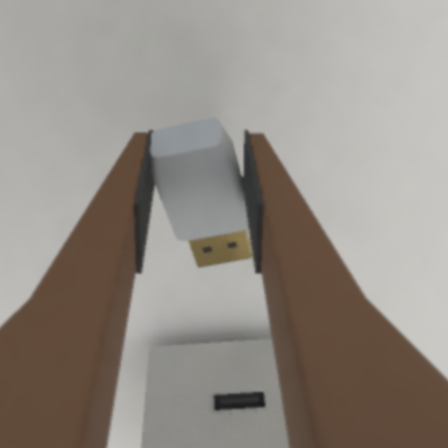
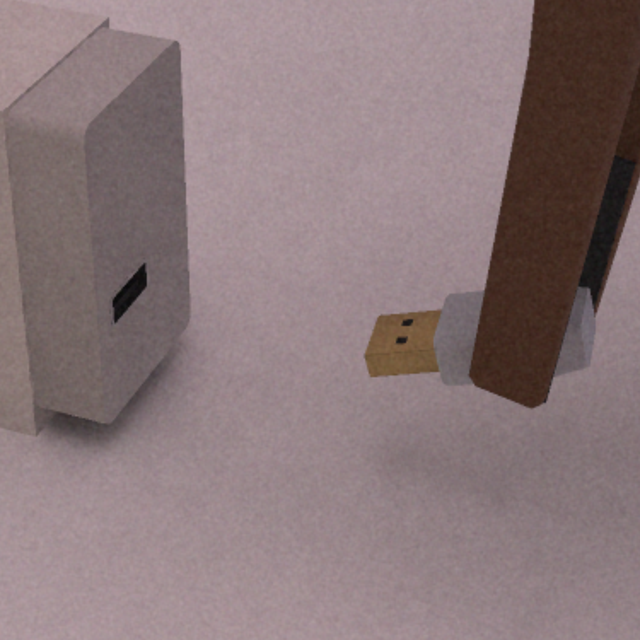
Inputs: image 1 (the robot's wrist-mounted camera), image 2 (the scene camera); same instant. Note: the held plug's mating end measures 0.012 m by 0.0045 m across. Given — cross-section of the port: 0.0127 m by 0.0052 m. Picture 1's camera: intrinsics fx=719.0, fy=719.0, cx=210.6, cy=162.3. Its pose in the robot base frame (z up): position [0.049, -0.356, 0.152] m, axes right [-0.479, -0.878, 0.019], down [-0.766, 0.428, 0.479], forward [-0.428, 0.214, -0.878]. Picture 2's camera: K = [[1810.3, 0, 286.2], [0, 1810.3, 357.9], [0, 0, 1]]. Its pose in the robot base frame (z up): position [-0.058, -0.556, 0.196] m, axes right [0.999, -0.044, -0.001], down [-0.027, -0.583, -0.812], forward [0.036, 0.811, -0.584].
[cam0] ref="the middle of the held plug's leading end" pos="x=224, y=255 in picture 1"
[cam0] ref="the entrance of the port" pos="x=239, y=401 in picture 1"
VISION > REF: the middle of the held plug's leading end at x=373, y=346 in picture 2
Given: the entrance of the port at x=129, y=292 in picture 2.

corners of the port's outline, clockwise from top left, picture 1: x=213, y=394, x=264, y=391, x=266, y=407, x=213, y=411
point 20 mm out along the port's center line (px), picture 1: x=234, y=338
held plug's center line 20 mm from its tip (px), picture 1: x=204, y=193
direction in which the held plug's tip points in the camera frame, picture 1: [0.21, 0.70, 0.68]
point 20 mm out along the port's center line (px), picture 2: x=238, y=317
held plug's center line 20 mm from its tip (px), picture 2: x=494, y=335
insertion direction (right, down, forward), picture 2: [-0.93, -0.22, 0.31]
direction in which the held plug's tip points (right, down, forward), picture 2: [-0.94, 0.08, 0.33]
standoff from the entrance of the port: 0.0436 m
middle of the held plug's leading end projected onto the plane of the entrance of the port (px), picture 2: x=132, y=290
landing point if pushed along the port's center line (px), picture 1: x=235, y=400

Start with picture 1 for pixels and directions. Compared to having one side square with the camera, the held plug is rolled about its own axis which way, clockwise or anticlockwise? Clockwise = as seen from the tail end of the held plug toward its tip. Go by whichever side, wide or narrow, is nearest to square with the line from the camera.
clockwise

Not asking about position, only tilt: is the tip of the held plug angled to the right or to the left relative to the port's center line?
right

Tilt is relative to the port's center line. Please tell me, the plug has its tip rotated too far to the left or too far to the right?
Too far to the right.

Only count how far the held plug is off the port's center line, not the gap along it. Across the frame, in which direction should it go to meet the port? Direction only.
right

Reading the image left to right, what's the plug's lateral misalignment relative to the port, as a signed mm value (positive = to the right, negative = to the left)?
-1.0 mm

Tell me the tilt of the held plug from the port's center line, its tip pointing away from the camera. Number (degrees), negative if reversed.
+15.0

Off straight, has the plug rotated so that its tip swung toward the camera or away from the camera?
Away from the camera
